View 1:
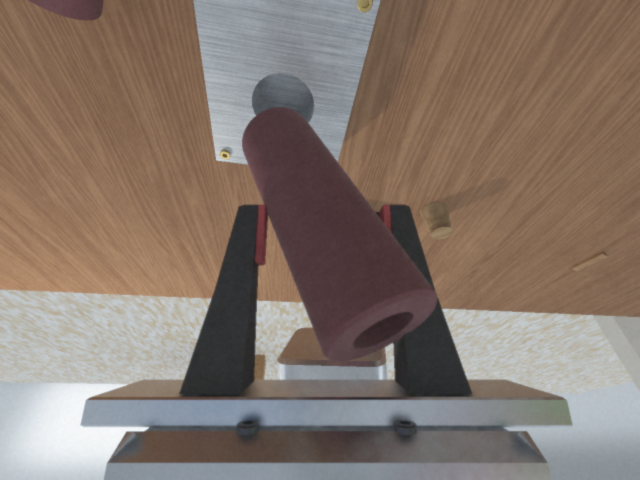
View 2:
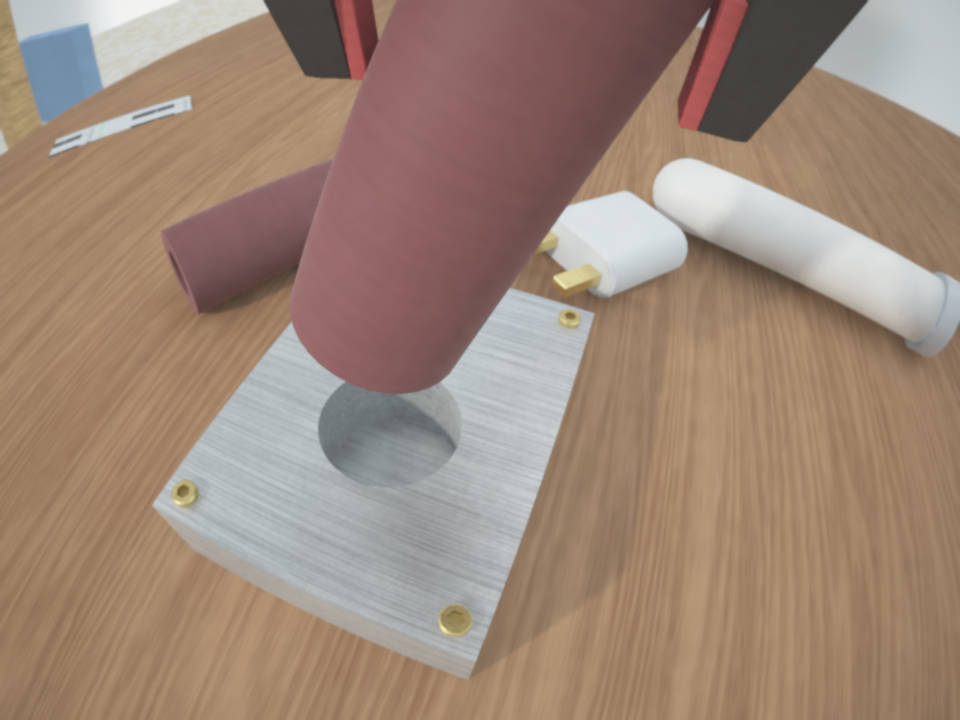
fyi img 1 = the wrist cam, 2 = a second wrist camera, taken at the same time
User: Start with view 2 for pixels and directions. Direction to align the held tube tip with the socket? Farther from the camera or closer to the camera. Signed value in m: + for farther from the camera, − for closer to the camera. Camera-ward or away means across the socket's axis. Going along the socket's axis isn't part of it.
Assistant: 0.0000

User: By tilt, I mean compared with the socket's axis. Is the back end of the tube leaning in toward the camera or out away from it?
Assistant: toward

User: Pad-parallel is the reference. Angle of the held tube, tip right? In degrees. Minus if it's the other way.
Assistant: -22

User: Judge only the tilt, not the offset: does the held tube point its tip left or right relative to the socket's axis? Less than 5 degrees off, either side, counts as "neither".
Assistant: left

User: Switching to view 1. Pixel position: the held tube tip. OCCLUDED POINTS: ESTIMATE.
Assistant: (277, 142)

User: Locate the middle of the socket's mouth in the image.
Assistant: (283, 105)

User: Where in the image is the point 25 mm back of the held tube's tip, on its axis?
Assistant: (297, 177)

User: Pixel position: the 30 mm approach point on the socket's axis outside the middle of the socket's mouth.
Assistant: (277, 143)

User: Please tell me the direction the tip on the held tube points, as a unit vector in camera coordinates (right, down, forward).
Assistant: [-0.37, -0.70, 0.62]

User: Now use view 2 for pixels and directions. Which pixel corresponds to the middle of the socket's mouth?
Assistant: (389, 422)

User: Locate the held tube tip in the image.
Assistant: (378, 317)

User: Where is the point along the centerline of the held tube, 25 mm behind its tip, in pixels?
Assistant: (439, 195)

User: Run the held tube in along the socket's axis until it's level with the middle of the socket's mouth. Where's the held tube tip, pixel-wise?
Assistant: (389, 422)

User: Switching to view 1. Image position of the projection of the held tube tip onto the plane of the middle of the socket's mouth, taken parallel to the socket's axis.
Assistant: (283, 105)
